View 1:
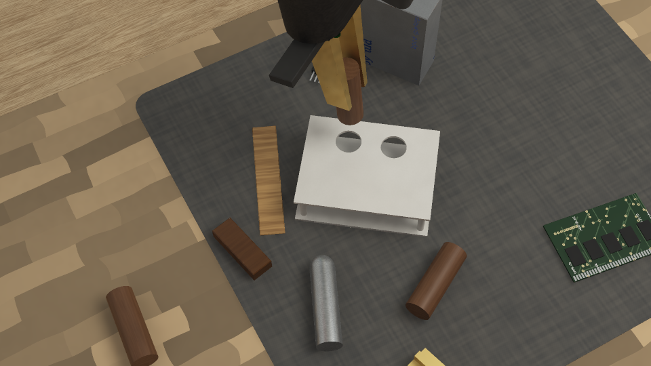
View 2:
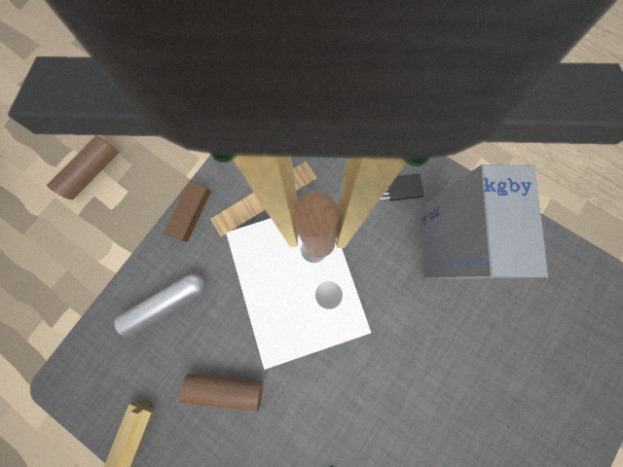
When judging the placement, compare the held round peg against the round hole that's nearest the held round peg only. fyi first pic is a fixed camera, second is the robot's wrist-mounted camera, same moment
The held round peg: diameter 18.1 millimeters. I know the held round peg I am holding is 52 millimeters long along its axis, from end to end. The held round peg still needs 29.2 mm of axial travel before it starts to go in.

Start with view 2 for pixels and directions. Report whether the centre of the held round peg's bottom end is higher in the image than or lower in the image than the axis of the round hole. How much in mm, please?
Higher, 0.7 mm
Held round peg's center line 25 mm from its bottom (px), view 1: (348, 93)
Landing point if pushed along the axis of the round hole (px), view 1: (349, 137)
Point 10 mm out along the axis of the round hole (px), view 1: (348, 133)
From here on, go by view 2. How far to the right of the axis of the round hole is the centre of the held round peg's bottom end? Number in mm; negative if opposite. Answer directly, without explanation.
+3.5
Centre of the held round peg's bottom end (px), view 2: (319, 242)
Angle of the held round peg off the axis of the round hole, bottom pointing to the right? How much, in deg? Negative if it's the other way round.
+3
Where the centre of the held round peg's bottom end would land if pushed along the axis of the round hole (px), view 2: (319, 248)
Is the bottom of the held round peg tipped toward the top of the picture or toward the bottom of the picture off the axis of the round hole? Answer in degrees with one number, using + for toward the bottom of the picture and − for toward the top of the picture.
+3
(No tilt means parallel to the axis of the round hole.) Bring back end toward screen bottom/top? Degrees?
Toward screen bottom, 3°
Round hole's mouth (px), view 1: (348, 141)
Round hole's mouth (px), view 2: (313, 249)
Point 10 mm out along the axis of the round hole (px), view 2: (313, 247)
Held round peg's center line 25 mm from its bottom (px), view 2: (317, 231)
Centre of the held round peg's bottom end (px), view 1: (350, 114)
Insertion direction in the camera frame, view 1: [0.01, 0.50, 0.87]
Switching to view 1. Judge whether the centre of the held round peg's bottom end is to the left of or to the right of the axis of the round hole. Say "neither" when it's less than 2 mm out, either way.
neither
